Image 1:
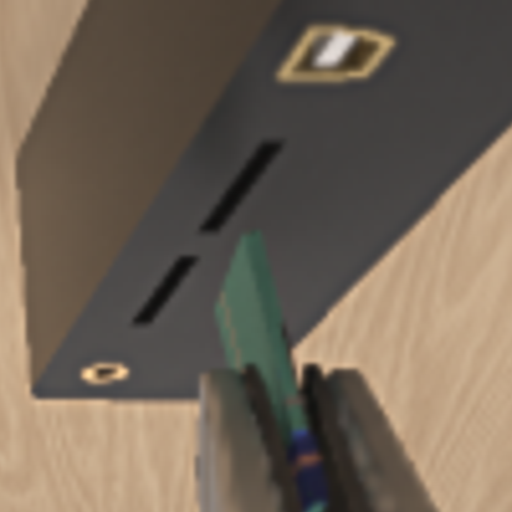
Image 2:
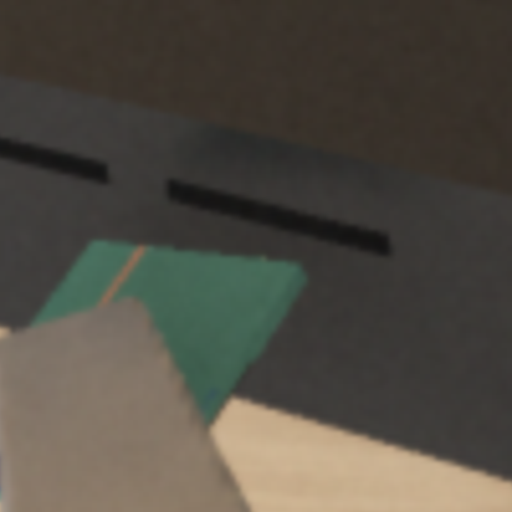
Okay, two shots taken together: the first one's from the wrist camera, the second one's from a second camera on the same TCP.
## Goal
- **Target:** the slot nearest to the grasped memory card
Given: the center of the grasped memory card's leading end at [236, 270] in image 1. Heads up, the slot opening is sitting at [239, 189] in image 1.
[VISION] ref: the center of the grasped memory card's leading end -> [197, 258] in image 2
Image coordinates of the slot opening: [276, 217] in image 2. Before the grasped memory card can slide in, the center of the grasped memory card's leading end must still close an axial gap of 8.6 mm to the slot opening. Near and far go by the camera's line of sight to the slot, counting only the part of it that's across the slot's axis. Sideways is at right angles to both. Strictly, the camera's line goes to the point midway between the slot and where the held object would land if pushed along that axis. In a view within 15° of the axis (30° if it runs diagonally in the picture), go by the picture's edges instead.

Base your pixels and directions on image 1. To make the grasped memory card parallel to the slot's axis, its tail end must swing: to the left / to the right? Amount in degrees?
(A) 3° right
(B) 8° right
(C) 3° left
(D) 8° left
D

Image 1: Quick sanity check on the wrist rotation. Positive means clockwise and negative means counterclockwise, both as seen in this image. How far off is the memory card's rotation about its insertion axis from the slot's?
-11°

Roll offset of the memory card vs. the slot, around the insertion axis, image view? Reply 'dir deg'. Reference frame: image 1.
ccw 11

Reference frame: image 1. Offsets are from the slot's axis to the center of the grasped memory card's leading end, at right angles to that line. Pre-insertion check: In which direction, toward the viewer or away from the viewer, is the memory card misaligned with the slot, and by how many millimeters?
Away from the viewer, 4 mm

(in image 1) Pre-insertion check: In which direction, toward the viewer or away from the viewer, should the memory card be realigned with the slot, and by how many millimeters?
Toward the viewer, 4 mm

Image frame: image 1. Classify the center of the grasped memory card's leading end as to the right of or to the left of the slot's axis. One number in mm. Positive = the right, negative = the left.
-1

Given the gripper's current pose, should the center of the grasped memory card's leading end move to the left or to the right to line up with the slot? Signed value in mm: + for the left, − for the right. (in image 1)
-1
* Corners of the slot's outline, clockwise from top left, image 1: [262, 141], [286, 142], [218, 233], [196, 232]
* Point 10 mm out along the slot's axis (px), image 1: [247, 268]
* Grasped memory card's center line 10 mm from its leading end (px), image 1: [256, 349]
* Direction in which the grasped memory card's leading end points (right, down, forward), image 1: [-0.20, -0.94, 0.29]
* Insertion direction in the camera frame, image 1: [-0.06, -0.95, 0.32]
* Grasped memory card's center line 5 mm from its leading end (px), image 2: [173, 294]
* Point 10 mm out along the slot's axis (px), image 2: [227, 276]
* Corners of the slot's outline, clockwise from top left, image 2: [165, 177], [389, 234], [391, 258], [168, 200]
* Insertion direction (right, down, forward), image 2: [0.60, -0.60, 0.54]
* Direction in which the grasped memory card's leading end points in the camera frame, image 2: [0.56, -0.70, 0.45]
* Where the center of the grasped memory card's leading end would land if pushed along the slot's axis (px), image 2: [240, 208]
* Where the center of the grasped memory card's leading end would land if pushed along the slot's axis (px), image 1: [229, 204]

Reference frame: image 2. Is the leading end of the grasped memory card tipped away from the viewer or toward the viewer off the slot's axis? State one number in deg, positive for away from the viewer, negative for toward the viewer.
-6

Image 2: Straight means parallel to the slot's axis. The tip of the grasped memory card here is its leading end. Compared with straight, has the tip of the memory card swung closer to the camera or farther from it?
closer

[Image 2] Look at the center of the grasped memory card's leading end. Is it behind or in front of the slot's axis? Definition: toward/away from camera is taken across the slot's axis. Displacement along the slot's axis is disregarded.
Behind

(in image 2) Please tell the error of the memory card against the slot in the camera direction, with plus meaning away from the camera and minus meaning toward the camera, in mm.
+2 mm
